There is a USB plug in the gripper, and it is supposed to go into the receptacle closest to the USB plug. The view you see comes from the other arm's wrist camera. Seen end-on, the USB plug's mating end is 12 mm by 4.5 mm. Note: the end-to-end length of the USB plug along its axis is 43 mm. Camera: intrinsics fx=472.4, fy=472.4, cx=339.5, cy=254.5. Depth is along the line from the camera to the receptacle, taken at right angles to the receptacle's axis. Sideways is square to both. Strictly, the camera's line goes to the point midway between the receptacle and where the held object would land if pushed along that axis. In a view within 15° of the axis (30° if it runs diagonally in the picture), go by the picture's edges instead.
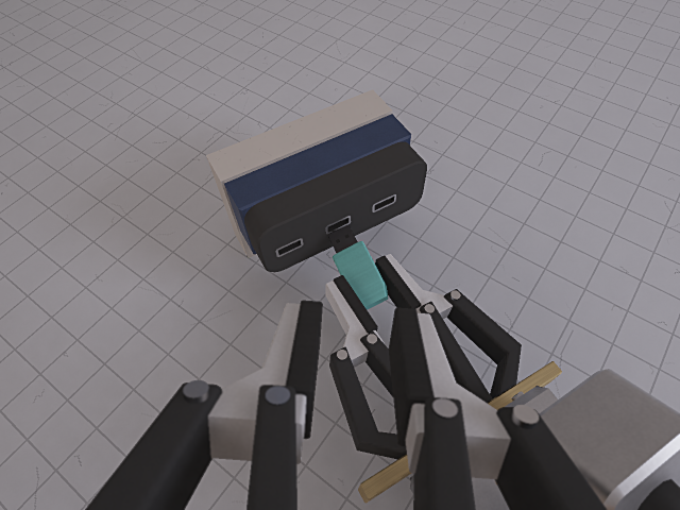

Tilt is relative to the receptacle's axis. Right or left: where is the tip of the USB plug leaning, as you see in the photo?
right
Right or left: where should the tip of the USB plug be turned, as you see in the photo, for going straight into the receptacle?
left
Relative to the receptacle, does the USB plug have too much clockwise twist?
No.
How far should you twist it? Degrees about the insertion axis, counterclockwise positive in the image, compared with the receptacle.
-18
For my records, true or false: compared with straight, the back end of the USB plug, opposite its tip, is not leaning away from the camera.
False
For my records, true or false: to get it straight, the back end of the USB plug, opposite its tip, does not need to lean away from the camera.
True
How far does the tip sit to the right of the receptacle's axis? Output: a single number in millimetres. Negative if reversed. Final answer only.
-2
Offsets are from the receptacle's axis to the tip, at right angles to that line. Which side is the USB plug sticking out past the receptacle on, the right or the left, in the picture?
left
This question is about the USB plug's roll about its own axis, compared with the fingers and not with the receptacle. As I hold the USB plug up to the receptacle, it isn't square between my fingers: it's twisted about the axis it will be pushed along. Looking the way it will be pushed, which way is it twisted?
Counterclockwise
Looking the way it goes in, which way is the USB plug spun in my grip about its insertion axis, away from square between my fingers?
Counterclockwise
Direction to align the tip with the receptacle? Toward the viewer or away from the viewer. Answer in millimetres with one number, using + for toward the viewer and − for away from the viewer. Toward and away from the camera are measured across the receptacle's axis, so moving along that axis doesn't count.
2
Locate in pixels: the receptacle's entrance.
(338, 224)
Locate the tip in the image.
(338, 231)
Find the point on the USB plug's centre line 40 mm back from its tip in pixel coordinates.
(372, 299)
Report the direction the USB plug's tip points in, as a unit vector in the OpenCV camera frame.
[-0.40, -0.84, 0.37]
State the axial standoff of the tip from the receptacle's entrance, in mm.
2 mm
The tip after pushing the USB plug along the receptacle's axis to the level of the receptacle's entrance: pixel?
(337, 228)
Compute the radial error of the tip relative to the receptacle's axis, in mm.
3 mm
